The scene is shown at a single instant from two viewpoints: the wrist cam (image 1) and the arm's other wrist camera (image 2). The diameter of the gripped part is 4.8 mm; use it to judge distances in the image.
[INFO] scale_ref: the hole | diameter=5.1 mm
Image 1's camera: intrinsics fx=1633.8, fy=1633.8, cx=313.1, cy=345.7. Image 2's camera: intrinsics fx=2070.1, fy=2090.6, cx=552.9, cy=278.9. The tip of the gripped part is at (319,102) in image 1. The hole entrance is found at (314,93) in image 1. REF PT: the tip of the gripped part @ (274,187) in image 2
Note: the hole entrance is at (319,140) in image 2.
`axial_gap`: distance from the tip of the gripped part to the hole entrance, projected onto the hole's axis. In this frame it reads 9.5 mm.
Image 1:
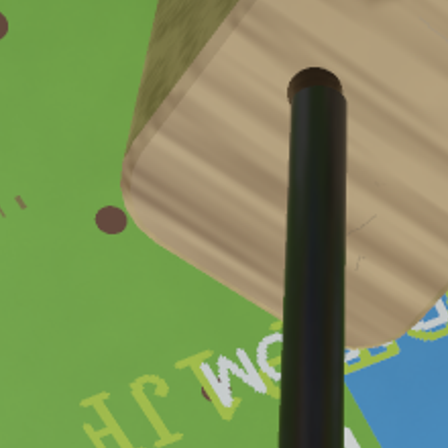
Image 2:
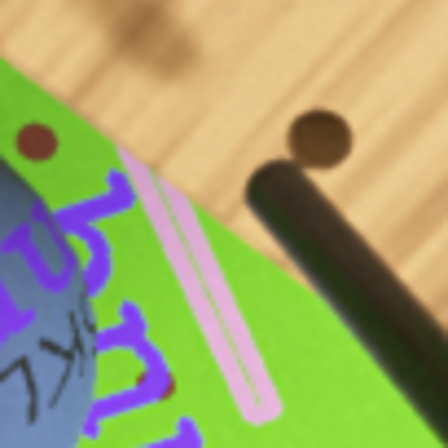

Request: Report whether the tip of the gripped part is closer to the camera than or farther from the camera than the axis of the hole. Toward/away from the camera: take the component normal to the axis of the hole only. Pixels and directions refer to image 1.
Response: closer
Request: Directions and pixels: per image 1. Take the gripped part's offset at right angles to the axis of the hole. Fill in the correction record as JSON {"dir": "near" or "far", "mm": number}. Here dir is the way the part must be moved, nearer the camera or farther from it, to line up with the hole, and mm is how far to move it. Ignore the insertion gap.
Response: {"dir": "far", "mm": 3.4}
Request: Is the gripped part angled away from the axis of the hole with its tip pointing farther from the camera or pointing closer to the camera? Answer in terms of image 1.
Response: closer
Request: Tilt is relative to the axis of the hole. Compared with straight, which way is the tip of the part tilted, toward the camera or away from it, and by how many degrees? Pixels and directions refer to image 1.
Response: Toward the camera, 22.4°
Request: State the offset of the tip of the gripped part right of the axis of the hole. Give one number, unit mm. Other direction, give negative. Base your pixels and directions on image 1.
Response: 0.4
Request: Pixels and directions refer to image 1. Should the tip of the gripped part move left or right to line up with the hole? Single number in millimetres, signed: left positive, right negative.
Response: 0.4
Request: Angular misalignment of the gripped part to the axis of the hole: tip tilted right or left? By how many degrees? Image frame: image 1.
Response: 1.1° right
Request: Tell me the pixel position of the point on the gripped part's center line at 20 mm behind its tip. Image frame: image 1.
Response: (314,293)
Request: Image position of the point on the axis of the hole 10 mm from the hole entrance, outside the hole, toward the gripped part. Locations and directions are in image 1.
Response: (314,141)
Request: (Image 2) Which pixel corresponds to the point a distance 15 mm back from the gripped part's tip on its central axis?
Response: (361,289)
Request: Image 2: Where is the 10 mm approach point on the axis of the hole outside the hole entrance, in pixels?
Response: (321,198)
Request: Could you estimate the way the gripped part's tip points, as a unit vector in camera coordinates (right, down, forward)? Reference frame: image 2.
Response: [-0.48, -0.47, 0.74]
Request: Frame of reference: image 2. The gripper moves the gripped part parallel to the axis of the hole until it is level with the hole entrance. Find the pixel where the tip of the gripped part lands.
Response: (274,132)
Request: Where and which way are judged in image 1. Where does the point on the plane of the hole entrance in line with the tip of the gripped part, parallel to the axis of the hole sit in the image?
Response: (318,58)
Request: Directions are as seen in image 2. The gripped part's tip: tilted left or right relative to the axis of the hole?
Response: left
